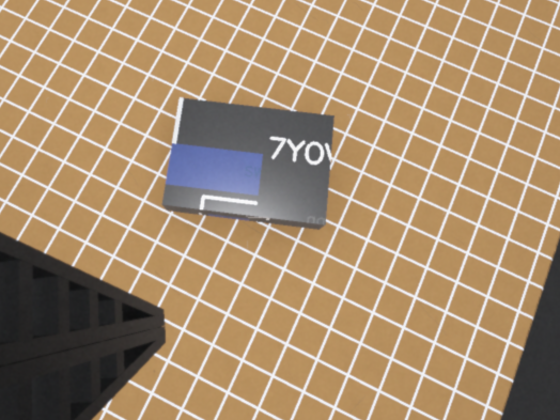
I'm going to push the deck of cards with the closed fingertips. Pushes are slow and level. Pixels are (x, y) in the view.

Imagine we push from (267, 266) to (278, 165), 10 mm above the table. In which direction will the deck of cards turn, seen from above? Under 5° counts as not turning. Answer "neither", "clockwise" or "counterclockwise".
counterclockwise
